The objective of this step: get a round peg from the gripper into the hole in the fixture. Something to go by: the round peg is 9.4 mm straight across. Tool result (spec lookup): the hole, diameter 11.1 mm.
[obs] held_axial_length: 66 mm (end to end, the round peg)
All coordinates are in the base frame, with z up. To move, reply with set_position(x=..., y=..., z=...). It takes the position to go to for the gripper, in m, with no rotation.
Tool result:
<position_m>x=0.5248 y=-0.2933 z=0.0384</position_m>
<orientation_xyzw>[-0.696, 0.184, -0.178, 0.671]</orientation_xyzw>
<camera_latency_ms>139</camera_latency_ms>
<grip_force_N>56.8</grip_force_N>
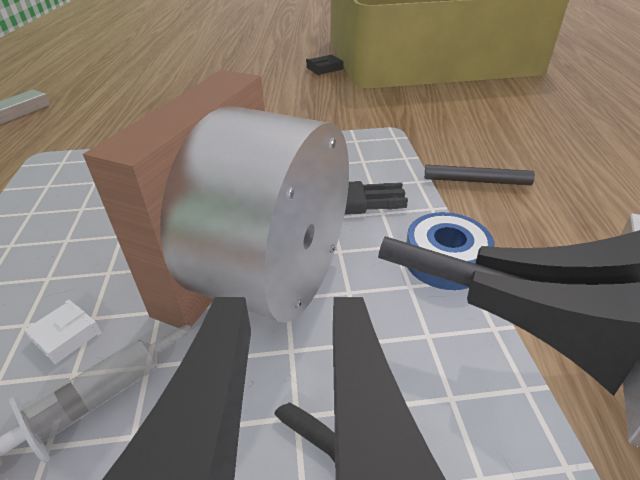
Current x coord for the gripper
0.5248 m
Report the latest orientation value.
[-0.696, 0.184, -0.178, 0.671]
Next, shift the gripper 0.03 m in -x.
set_position(x=0.4948, y=-0.2933, z=0.0384)
